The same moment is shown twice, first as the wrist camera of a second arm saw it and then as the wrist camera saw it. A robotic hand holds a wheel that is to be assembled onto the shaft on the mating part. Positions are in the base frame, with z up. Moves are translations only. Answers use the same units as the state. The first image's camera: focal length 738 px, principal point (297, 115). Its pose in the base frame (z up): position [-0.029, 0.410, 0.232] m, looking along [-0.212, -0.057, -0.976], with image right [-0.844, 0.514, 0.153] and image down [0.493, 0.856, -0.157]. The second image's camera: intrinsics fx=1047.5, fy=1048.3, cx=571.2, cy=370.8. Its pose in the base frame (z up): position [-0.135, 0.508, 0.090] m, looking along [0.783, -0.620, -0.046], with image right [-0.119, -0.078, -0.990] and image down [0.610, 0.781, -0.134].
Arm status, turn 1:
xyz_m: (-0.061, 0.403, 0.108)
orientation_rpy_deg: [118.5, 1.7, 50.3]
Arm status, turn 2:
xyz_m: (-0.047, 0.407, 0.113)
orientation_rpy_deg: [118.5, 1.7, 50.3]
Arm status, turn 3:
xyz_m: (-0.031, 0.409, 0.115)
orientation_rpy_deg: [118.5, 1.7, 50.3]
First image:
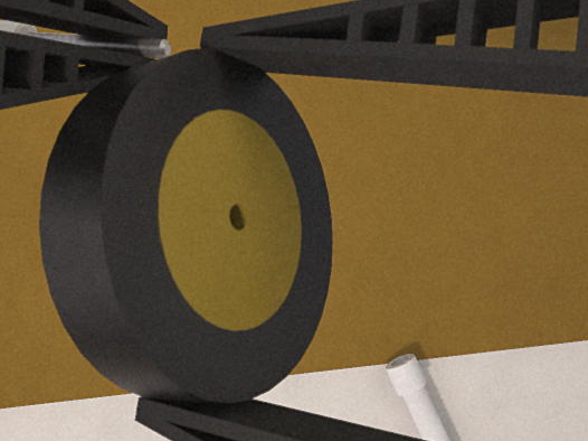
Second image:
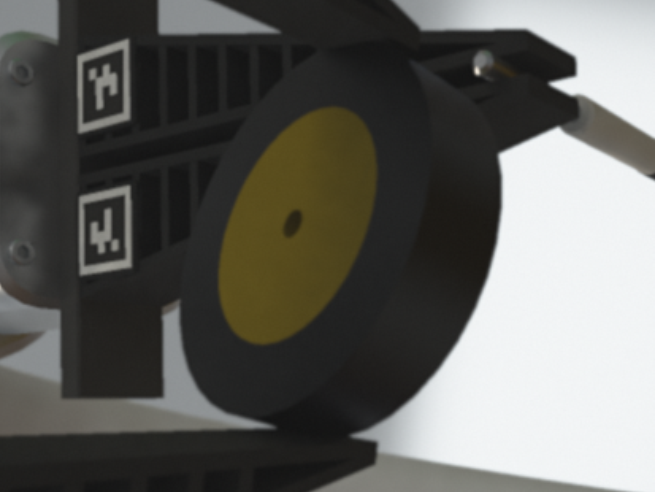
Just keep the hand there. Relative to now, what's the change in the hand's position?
(0.000, 0.000, 0.000)
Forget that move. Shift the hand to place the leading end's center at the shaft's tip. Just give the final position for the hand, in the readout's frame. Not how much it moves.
(-0.045, 0.381, 0.104)
